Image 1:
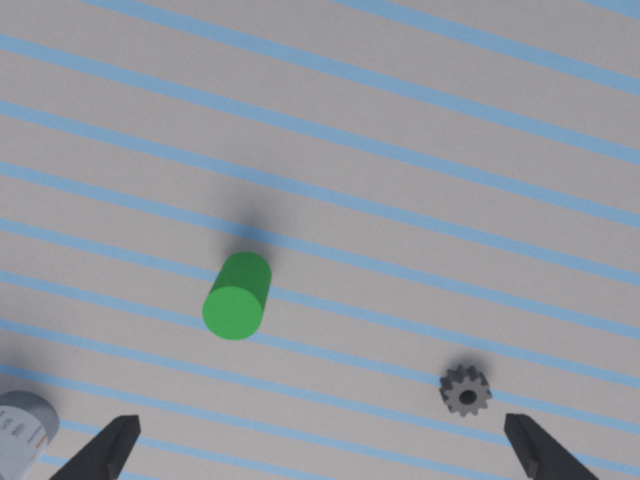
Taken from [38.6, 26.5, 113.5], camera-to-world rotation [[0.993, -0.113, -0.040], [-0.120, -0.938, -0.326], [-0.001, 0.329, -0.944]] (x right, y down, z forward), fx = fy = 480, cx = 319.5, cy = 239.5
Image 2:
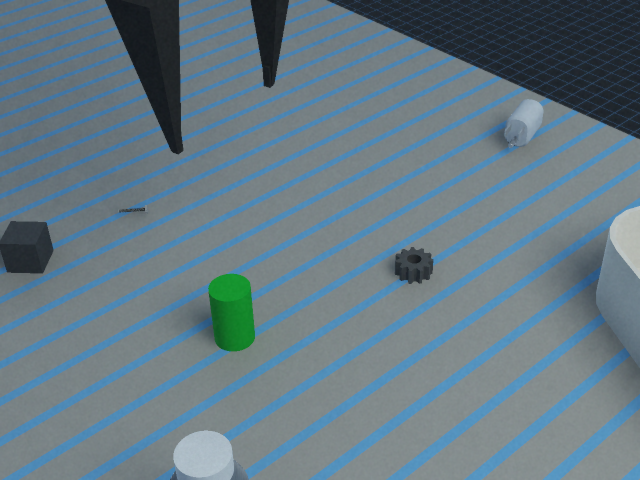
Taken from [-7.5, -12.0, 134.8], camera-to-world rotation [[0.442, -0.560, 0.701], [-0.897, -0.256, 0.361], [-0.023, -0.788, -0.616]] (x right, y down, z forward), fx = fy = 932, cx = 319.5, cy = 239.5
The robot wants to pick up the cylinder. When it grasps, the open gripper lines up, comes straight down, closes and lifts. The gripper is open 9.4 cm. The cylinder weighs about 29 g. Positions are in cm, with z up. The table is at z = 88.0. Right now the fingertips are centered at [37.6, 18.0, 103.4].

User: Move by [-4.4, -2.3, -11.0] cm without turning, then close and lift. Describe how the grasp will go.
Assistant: It's held firmly, and lifts cleanly.

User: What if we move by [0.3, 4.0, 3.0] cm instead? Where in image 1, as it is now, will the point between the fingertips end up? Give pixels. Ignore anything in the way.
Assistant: [313, 351]

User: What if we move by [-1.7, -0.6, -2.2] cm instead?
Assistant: [269, 393]

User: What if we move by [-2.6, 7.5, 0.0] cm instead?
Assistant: [158, 140]

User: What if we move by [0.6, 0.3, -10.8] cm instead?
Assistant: [333, 257]
